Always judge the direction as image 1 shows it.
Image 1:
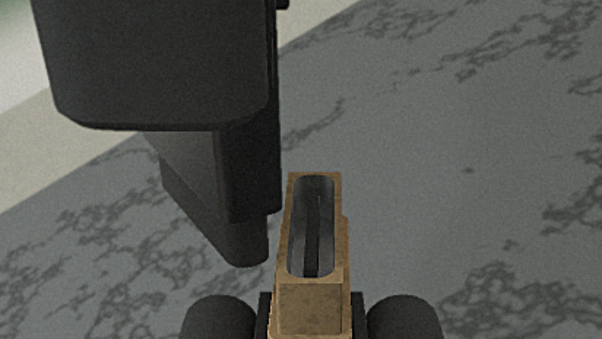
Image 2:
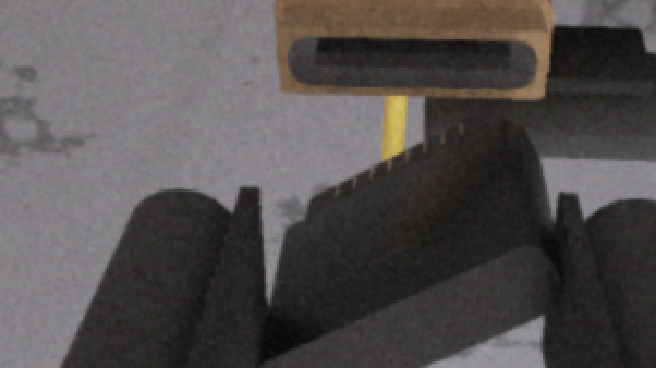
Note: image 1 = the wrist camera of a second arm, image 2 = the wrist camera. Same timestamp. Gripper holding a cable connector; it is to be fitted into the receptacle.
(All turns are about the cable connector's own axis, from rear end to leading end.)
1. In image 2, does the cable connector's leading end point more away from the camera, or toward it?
away

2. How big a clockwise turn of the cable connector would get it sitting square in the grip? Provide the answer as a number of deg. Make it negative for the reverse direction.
30

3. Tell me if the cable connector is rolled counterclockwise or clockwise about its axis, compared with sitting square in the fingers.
counterclockwise
